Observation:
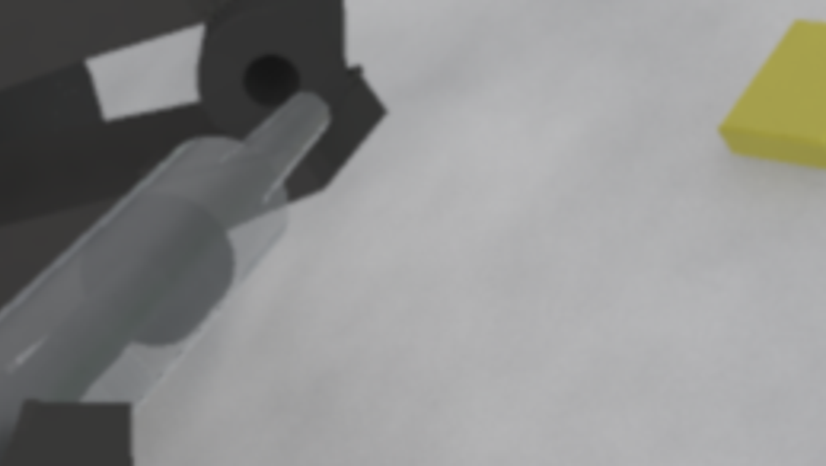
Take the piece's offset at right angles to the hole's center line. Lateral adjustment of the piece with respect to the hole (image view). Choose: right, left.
Left
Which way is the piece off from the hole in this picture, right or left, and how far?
Right, 4 mm
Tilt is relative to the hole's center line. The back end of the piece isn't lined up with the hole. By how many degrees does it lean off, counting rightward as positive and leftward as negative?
-20°
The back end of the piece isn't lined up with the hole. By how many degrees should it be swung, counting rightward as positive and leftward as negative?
+20°
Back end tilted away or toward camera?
away
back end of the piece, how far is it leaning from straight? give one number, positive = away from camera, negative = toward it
+2°
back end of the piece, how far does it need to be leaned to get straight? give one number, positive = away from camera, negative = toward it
-2°
